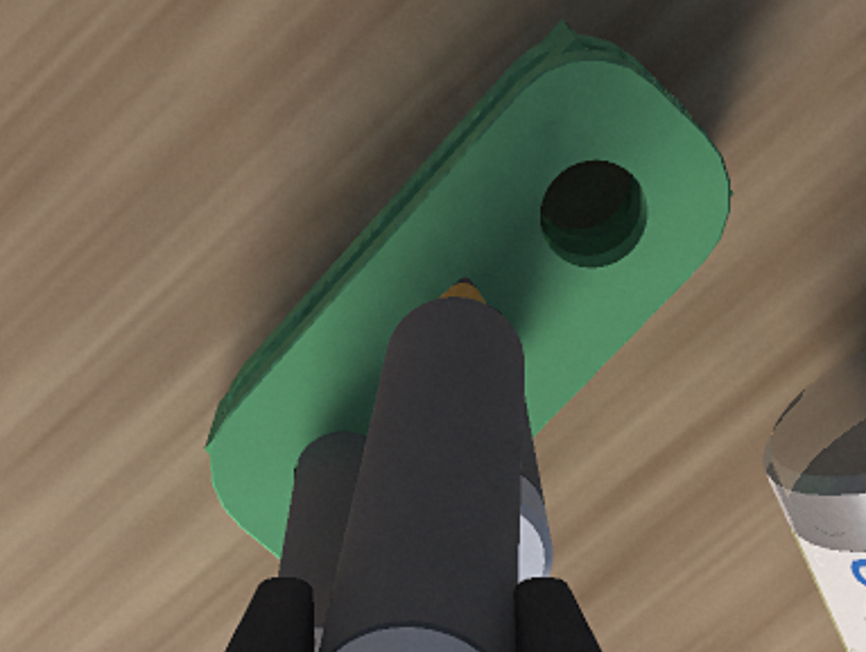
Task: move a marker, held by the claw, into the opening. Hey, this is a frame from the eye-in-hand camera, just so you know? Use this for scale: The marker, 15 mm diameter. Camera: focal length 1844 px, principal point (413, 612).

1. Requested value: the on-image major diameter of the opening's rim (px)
110

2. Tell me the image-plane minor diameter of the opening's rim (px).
105

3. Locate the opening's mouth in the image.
(593, 214)

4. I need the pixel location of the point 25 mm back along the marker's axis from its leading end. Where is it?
(456, 352)

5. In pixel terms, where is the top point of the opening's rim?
(596, 160)

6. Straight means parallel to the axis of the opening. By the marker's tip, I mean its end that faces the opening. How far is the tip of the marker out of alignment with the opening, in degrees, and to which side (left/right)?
3.6 degrees, right

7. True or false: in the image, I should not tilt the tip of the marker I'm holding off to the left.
False

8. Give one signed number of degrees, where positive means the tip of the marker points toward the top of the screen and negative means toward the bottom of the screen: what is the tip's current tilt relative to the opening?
3.5

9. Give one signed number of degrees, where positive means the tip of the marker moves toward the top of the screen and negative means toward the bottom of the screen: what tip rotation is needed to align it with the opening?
-3.5

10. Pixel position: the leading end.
(465, 283)

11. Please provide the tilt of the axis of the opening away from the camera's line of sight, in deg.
13.2

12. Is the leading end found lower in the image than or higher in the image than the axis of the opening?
higher

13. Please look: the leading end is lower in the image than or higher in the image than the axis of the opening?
higher

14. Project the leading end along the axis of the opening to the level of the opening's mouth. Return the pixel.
(457, 206)

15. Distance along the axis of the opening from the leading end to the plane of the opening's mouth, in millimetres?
Can't tell exactly when looking along the axis: about 29 to 57 mm. A look from the side would settle it.

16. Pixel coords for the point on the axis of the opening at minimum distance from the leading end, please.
(626, 292)
